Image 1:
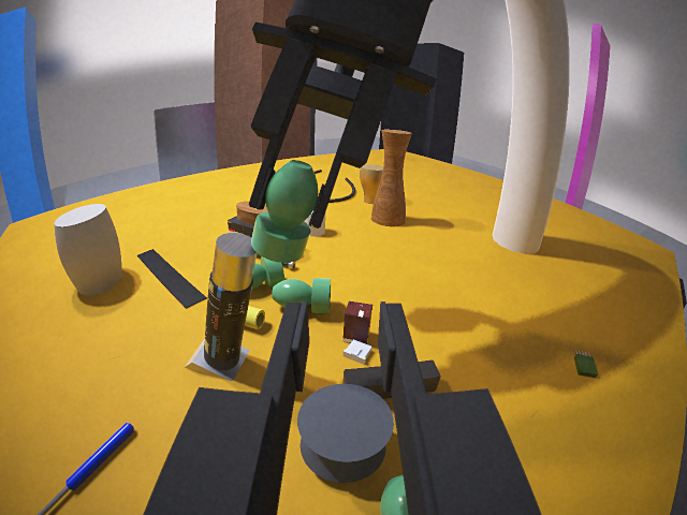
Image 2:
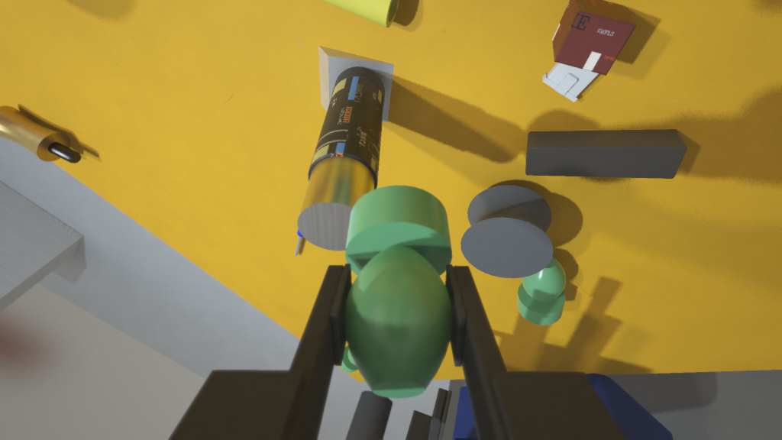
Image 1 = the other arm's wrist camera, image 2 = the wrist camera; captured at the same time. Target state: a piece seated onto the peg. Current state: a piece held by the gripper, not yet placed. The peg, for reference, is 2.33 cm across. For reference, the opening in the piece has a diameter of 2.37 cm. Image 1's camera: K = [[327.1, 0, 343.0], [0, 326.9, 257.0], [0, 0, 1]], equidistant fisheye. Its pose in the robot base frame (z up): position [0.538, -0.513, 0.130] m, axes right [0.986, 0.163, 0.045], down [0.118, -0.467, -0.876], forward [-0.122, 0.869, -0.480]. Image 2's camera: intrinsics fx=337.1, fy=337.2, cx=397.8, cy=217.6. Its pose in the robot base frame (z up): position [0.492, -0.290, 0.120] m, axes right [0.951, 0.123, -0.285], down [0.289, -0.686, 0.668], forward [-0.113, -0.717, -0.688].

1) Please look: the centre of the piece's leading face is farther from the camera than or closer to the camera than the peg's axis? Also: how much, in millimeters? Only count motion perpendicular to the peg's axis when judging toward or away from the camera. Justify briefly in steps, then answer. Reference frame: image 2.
Image 2: leading end at [398, 221], peg at [334, 228]
Image 1: leading end at [277, 246], peg at [237, 244]
Let g be the gap along the axis, d the offset away from image 2's camera, and s the offset to the right in image 2
s ≈ 19.9 mm
In image 2 it looks -5.6 mm out along the axis: 0.75 g + 0.65 d - 0.08 s = -5.6
In image 1 it looks 2.4 mm out along the axis: 0.84 g - 0.5 d - 0.2 s = 2.4
Solving: g = 2.3 mm, d = -8.9 mm
Answer: 8.9 mm closer

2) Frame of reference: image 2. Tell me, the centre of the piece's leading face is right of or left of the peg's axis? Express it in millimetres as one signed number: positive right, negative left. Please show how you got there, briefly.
Leading end at [398, 221], peg at [334, 228]
Gap along the axis ≈ 2.3 mm
Pushed straight on, it lands at [398, 215]
Its miss has a component of 63.1 px right
Scale that way ≈ 3.17 px/mm
Offset = 63.1 / 3.17 = 19.9 mm
Answer: 19.9
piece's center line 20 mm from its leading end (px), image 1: [286, 214]
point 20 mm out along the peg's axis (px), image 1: [243, 211]
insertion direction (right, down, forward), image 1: [-0.32, 0.81, 0.49]
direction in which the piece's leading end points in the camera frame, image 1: [-0.32, 0.81, 0.49]
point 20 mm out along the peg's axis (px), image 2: [324, 281]
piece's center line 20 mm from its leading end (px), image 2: [398, 276]
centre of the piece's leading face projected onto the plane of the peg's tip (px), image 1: [276, 250]

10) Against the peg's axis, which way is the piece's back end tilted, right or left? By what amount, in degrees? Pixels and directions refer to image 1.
0°

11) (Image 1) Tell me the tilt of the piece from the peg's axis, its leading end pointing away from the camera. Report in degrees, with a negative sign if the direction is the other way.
0

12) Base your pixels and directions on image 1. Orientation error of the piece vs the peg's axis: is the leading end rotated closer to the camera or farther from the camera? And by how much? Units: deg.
0°
